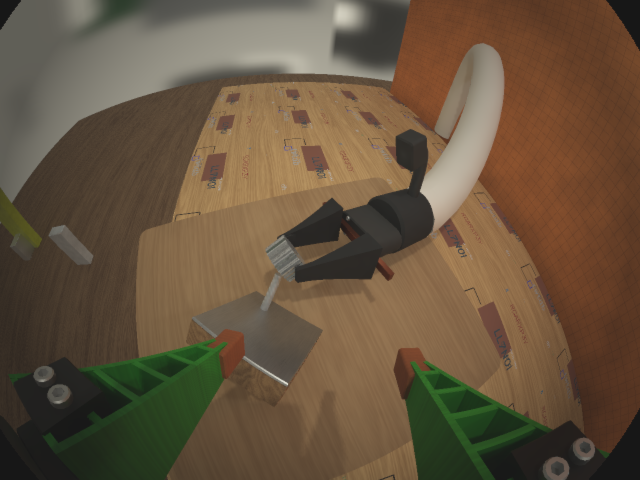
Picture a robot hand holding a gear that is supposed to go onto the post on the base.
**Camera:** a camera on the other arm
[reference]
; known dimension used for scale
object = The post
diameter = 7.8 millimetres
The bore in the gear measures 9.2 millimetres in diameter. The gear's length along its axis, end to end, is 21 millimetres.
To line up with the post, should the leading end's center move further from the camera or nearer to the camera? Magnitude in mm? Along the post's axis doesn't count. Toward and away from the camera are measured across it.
Hard to tell from this view: somewhere between 5 mm nearer and 8 mm further. A closer look or another angle would help.
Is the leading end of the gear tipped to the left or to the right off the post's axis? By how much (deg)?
29° left
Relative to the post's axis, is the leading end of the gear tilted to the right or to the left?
Left
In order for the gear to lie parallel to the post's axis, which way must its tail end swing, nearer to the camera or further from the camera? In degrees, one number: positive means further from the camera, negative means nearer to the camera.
-5
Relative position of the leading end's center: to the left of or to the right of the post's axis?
Left
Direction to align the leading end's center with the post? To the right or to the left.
Right
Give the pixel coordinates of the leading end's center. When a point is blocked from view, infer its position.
(278, 264)
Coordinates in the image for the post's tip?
(279, 274)
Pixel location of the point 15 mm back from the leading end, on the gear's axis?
(290, 255)
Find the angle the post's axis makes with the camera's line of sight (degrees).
71
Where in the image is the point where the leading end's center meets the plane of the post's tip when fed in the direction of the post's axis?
(274, 273)
